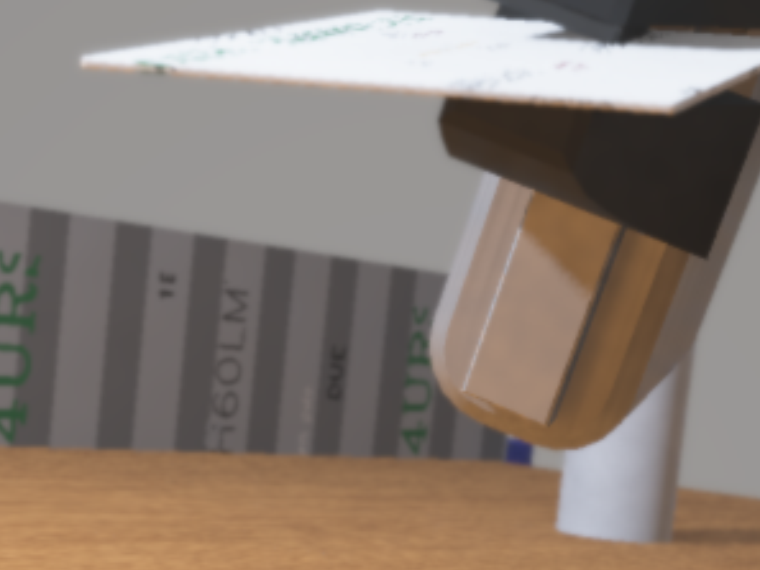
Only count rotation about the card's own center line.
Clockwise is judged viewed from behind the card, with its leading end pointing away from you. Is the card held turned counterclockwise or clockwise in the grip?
Clockwise

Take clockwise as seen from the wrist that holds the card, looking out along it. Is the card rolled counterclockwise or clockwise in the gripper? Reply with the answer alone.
Clockwise

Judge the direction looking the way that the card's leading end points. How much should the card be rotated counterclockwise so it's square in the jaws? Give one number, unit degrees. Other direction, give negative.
+16

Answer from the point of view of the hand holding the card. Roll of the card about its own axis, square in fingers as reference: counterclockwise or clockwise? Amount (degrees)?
Clockwise, 16°

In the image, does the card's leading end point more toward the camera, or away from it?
Toward
